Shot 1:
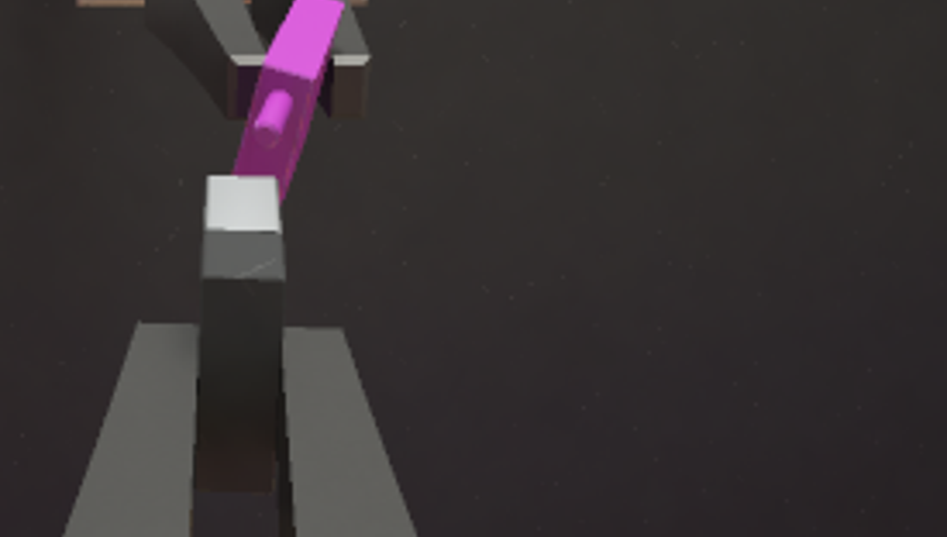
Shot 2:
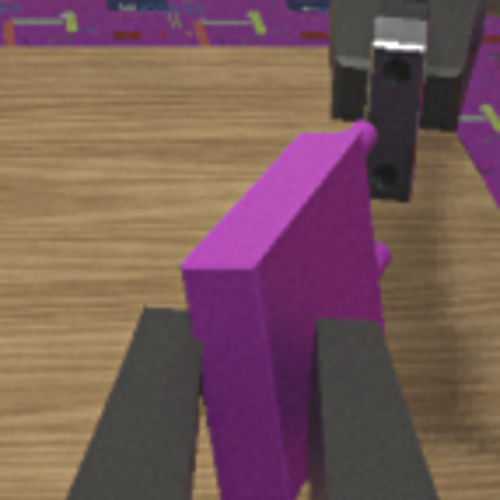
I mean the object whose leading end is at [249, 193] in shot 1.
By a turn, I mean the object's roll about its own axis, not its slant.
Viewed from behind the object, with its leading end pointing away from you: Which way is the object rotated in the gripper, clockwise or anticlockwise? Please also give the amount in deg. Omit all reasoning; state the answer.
Anticlockwise, 12°

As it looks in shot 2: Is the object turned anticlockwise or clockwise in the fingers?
Anticlockwise

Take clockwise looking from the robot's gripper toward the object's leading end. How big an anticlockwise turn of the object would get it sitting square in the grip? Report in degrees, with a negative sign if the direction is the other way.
-12

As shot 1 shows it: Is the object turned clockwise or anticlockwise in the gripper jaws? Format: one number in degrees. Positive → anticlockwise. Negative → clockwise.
-12
